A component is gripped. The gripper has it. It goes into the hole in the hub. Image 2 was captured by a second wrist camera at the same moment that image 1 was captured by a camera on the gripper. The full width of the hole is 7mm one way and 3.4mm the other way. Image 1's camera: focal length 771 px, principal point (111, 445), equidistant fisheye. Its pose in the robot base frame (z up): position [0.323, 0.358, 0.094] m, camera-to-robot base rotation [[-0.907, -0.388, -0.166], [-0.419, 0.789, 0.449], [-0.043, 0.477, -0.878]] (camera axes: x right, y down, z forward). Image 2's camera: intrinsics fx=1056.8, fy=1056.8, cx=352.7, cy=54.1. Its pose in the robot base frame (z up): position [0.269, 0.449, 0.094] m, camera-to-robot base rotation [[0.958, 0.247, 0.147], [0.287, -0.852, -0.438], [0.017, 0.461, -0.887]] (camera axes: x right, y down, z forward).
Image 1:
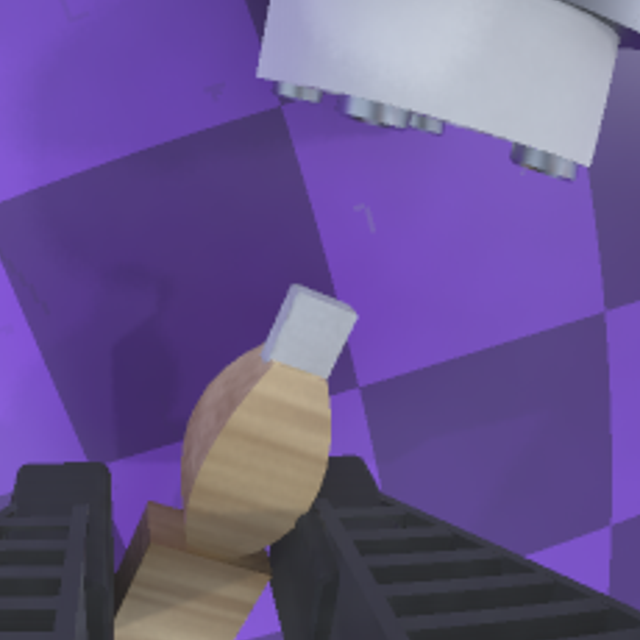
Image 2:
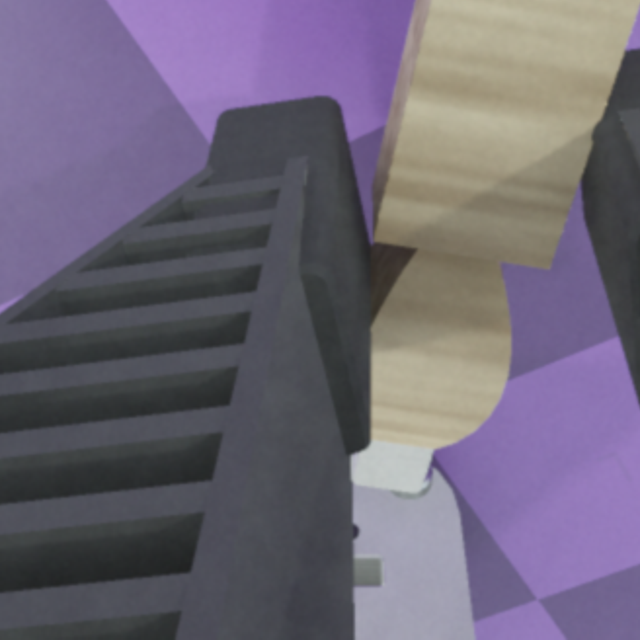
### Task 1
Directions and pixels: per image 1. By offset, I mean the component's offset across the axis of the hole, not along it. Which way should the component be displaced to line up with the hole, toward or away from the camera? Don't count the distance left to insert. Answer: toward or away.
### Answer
away
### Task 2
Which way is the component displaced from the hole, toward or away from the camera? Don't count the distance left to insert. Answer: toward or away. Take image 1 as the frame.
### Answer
toward
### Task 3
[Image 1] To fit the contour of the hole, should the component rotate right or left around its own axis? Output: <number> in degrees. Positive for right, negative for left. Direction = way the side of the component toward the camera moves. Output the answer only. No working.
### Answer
-2
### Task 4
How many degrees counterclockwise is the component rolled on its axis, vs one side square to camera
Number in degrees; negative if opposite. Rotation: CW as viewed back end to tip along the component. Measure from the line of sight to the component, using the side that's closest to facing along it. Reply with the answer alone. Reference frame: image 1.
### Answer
-20
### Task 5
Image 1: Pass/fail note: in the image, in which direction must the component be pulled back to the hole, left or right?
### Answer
Right
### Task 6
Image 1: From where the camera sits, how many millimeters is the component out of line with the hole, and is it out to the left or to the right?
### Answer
1.8 mm, to the left
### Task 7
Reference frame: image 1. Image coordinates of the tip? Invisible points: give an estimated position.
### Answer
(325, 298)
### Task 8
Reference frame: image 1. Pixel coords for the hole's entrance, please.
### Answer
(389, 106)
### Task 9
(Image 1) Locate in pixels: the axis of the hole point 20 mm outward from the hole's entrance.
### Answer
(344, 294)
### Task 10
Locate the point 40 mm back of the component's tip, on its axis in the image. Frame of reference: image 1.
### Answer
(177, 600)
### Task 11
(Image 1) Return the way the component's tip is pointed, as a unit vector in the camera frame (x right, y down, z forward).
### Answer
[0.32, -0.82, -0.47]
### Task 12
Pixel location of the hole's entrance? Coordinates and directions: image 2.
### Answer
(351, 570)
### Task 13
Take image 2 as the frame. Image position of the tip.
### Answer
(385, 476)
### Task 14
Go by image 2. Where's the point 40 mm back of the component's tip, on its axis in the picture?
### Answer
(486, 124)
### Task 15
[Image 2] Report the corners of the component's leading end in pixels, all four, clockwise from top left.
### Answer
(351, 457), (419, 467), (421, 494), (351, 484)
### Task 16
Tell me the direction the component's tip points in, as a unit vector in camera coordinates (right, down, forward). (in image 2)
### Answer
[-0.19, 0.88, 0.45]
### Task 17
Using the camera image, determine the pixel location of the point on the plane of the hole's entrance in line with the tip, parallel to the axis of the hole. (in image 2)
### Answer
(382, 607)
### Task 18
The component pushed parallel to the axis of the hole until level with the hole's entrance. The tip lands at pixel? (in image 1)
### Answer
(370, 101)
